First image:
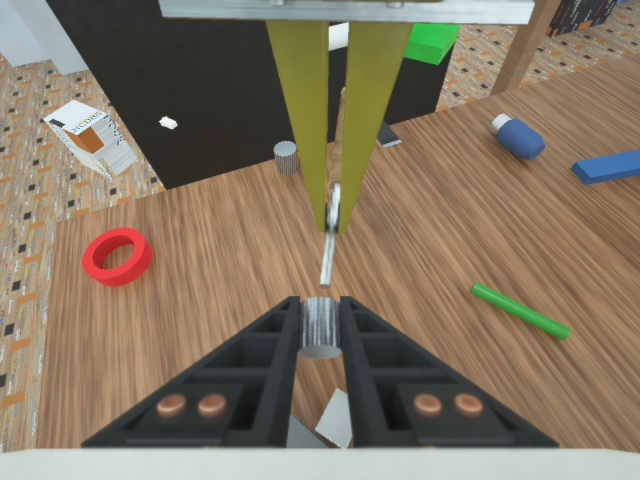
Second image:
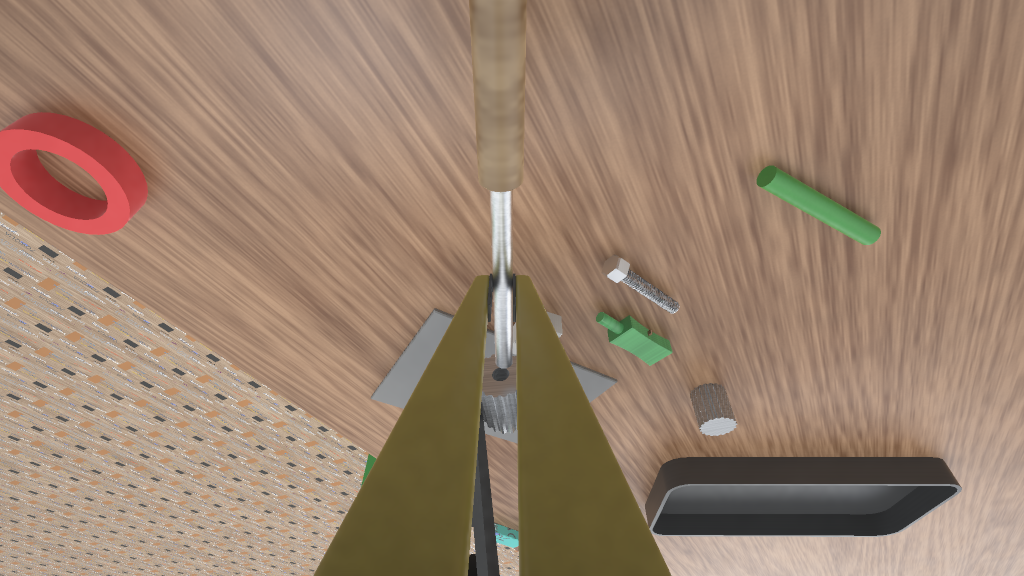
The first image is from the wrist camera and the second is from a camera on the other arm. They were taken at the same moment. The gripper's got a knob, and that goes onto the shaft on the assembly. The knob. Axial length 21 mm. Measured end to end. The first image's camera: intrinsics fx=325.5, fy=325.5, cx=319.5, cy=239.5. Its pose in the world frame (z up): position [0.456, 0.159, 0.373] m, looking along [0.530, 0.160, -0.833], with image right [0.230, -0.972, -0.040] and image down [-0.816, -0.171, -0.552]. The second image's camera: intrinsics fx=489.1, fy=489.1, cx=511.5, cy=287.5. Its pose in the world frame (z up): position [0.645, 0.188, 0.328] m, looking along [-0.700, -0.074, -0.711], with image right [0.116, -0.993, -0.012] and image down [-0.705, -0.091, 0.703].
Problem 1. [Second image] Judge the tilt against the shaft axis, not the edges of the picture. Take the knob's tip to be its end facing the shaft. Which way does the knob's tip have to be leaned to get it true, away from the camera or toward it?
Toward

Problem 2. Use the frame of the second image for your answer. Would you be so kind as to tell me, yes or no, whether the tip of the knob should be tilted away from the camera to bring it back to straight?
No

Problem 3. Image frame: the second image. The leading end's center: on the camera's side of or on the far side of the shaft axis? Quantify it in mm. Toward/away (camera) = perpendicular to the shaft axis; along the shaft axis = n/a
far side, 2.0 mm

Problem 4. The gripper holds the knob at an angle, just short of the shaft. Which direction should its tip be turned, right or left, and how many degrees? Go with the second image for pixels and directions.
Right, 6.7 degrees

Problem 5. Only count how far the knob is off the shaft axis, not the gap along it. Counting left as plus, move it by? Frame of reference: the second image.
-1.2 mm

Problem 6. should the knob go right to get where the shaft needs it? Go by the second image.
yes
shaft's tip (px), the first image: (324, 286)
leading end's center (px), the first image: (319, 306)
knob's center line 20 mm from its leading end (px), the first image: (319, 350)
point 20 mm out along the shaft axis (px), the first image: (319, 327)
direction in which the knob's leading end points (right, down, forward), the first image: [0.00, -0.80, 0.60]
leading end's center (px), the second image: (500, 374)
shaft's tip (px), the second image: (504, 361)
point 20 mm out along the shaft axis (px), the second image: (504, 398)
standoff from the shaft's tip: 9.2 mm
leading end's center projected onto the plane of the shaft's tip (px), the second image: (500, 356)
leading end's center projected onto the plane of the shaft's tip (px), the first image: (322, 288)
